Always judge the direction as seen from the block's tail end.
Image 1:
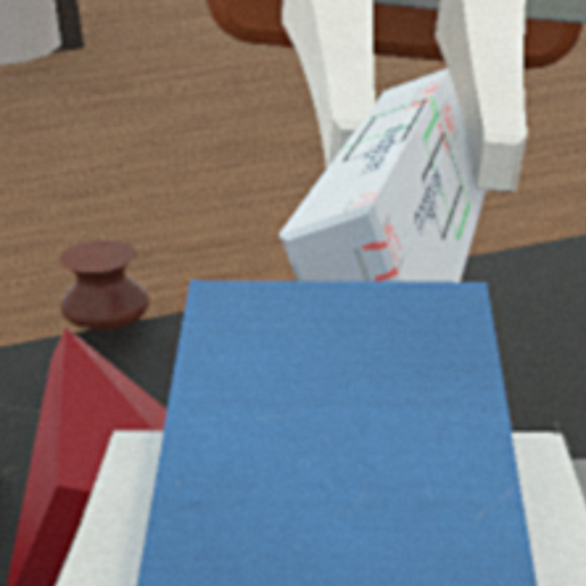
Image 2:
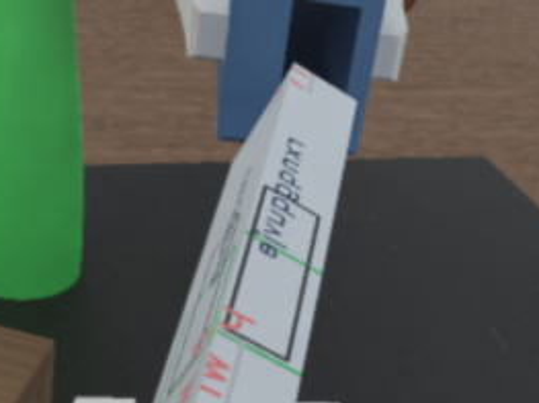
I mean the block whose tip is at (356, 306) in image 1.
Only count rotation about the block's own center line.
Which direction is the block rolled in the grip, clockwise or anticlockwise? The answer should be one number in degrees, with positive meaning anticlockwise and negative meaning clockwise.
-25.9
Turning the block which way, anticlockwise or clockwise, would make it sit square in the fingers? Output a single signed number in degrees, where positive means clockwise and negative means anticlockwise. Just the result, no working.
-25.9
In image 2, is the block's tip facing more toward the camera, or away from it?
away
